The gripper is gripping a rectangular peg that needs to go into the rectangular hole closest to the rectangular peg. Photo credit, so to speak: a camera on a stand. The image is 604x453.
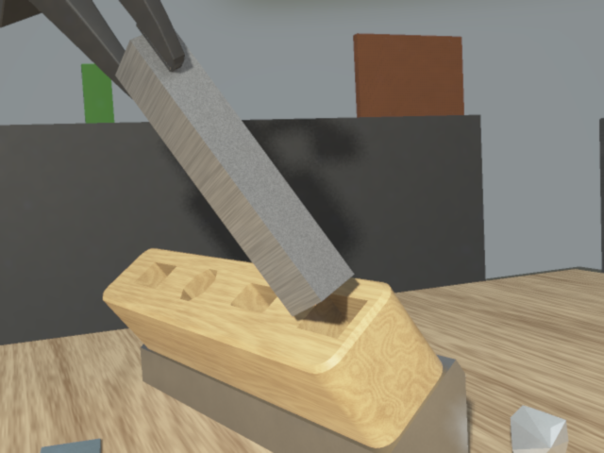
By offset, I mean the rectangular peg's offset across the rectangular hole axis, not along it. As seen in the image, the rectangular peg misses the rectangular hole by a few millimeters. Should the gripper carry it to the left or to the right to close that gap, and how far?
To the left, 1.4 mm

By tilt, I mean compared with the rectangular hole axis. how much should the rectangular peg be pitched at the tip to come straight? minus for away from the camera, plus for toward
-25°

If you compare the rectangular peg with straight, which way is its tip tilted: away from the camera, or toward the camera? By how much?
Toward the camera, 25 degrees
